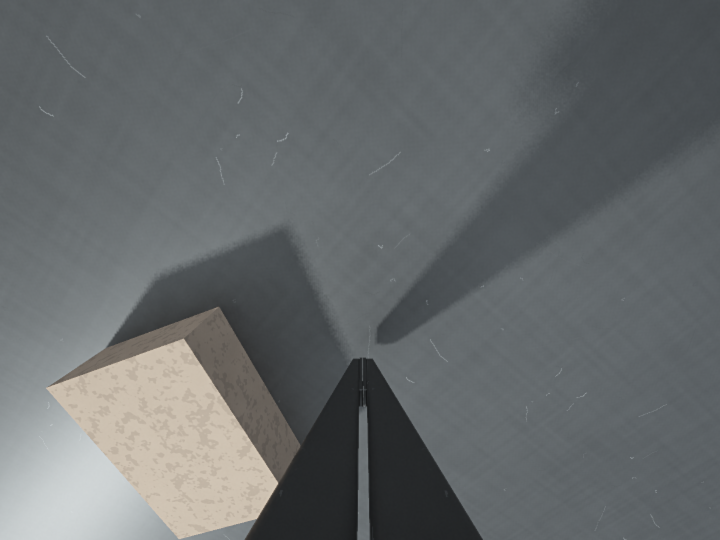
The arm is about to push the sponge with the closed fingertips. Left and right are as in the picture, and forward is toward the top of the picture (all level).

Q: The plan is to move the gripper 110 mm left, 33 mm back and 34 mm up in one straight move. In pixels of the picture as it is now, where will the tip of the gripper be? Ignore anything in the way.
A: (57, 499)

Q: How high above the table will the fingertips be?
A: 41 mm

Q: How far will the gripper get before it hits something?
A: About 46 mm
